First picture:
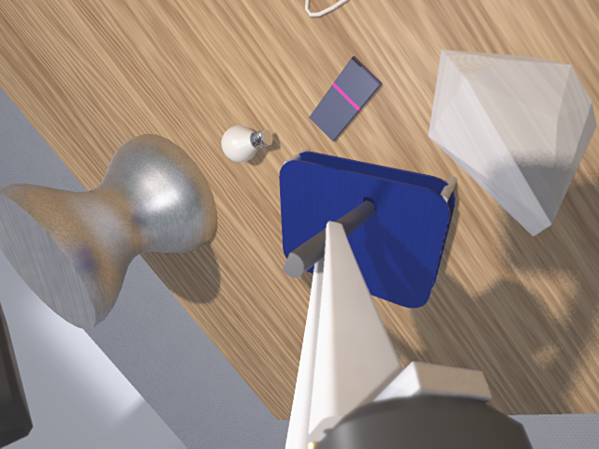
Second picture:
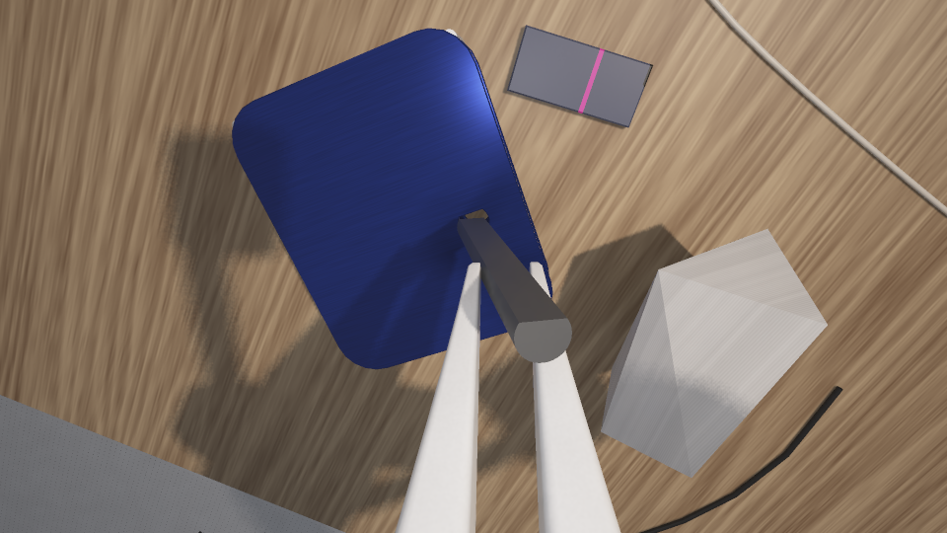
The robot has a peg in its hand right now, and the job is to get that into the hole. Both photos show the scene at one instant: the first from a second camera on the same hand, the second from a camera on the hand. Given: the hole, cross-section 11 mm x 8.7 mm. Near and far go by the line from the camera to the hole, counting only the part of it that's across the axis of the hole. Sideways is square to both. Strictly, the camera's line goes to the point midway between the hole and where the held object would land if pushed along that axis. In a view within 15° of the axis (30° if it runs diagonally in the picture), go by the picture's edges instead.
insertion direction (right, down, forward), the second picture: [0.06, -0.37, 0.93]
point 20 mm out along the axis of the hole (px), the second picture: (469, 238)

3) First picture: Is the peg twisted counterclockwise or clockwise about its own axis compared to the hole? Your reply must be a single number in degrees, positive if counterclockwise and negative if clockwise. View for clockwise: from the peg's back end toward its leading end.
-19
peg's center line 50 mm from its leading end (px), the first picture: (332, 234)
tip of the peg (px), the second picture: (472, 226)
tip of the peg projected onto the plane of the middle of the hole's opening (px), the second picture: (472, 224)
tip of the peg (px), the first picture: (366, 209)
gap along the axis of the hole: 0.4 cm
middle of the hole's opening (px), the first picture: (367, 205)
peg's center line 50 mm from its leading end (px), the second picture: (499, 269)
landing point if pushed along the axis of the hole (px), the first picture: (368, 206)

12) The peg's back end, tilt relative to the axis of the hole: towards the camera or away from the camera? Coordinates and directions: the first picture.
towards
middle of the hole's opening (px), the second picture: (473, 221)
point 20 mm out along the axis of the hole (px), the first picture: (354, 221)

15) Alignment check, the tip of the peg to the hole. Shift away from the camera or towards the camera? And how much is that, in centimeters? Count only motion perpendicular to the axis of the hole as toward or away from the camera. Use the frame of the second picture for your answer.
towards, 0.1 cm

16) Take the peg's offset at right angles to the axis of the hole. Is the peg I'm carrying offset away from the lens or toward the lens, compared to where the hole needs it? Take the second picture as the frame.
It's offset away from the lens.
